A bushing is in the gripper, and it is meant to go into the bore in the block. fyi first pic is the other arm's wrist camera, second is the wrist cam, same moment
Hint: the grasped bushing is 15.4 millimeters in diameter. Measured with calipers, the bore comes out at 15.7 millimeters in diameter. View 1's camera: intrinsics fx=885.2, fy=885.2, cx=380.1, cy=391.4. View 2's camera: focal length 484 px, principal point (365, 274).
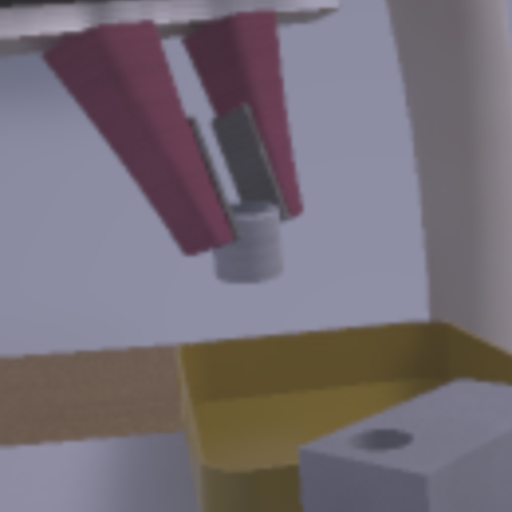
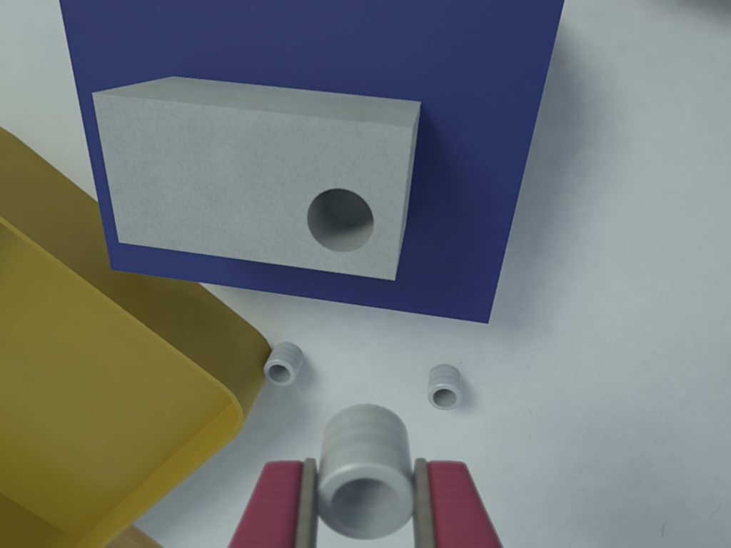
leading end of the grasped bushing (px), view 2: (365, 439)

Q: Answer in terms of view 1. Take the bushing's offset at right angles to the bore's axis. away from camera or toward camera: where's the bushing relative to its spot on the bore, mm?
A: away from camera, 6.2 mm
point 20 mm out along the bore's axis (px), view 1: (376, 356)

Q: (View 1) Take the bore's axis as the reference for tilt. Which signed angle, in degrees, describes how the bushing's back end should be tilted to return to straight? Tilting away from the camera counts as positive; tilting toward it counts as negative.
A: +10.5°

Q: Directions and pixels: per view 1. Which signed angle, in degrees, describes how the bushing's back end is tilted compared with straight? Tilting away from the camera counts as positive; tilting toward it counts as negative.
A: -10.5°
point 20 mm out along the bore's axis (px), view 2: (320, 258)
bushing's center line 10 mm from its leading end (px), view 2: (365, 481)
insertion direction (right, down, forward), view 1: [0.05, 0.96, 0.26]
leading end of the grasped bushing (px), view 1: (249, 272)
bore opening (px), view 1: (380, 439)
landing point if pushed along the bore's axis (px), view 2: (388, 319)
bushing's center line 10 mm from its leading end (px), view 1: (245, 229)
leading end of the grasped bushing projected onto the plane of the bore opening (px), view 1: (264, 439)
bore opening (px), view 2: (340, 221)

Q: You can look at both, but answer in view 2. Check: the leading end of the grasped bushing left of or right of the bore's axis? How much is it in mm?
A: right, 18.3 mm

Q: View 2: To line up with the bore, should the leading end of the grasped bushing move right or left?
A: left
